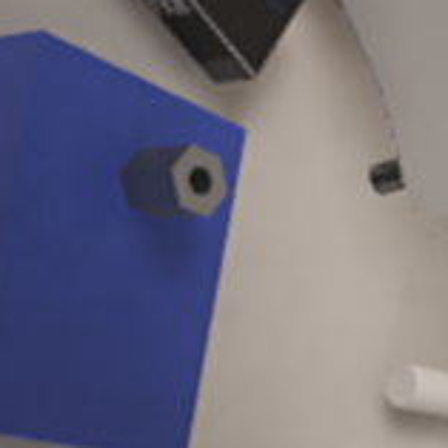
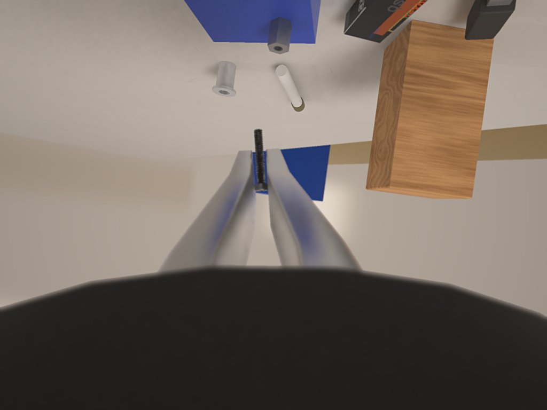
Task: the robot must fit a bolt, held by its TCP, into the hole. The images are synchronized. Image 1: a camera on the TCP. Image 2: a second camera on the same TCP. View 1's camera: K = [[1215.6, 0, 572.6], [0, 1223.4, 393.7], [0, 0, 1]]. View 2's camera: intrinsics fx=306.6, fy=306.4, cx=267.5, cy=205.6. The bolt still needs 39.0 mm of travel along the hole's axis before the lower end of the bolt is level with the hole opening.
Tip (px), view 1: (377, 179)
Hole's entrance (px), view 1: (200, 181)
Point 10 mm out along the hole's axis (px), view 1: (249, 179)
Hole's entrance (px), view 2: (278, 48)
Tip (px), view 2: (258, 129)
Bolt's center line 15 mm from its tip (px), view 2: (260, 163)
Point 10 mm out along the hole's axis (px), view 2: (275, 70)
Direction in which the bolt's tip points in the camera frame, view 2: [-0.06, -1.00, 0.02]
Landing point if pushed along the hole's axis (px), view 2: (269, 41)
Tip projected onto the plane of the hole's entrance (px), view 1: (165, 188)
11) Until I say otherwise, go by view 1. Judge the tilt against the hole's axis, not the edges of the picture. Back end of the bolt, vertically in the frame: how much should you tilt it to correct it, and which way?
10°, down
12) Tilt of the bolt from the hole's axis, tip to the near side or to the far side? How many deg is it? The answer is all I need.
4° to the near side
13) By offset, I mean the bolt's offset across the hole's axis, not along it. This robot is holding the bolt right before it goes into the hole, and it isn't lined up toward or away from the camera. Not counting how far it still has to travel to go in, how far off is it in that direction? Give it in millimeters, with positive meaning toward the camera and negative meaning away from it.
+6.3 mm
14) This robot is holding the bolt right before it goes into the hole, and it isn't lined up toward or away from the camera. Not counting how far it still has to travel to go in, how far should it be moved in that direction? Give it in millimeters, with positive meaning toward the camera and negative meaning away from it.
-6.3 mm
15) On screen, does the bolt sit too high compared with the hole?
No
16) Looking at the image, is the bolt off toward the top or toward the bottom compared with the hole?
It's off toward the bottom of the image.
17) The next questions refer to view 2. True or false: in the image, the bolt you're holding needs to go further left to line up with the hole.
False
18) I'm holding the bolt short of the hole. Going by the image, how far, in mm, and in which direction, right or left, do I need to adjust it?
4.2 mm, right
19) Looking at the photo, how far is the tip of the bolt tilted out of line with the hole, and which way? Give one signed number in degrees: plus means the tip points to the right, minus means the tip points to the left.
-11°
